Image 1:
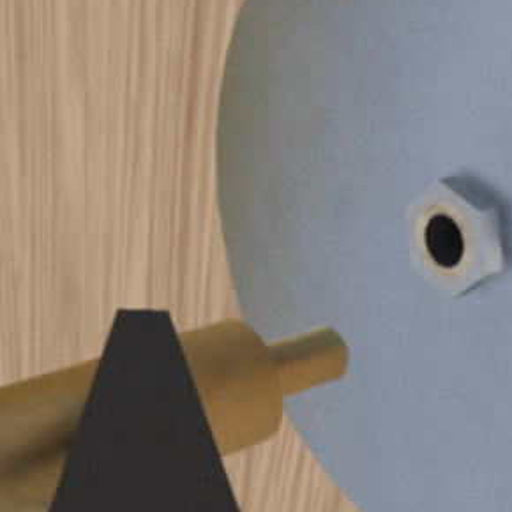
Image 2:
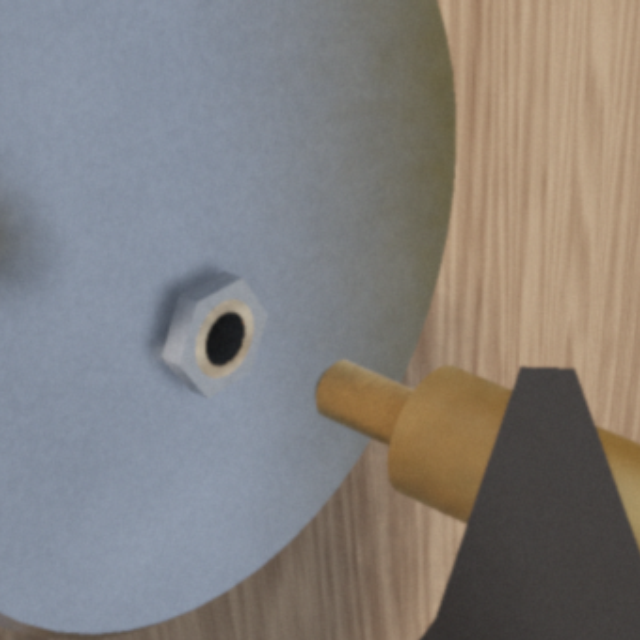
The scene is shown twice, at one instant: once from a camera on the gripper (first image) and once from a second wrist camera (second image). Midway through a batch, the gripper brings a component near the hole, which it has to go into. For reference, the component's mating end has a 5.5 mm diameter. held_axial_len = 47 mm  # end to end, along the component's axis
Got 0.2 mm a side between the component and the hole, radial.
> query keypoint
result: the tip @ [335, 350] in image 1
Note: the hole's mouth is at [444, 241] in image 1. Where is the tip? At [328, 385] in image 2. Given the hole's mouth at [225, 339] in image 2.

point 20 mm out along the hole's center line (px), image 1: [291, 293]
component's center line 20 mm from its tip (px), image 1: [162, 407]
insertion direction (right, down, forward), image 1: [0.85, -0.32, 0.41]
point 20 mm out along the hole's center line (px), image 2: [385, 406]
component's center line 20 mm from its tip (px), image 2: [516, 469]
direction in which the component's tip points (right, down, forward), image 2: [-0.86, -0.39, 0.34]
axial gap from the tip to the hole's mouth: 17.6 mm
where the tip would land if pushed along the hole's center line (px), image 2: [182, 323]
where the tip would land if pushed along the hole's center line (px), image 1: [468, 301]
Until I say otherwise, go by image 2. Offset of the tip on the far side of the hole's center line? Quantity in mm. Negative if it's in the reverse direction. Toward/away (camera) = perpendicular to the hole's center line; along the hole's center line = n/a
-6.7
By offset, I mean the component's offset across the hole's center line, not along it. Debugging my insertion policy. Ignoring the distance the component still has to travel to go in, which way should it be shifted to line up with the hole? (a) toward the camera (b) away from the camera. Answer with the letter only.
b
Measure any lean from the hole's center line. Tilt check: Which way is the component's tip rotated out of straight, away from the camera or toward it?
The tip is rotated 2° toward the camera.
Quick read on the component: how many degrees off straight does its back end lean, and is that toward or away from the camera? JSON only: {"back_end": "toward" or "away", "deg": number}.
{"back_end": "away", "deg": 2}
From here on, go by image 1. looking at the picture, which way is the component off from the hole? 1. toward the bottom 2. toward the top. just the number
1
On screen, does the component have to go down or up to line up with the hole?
Up
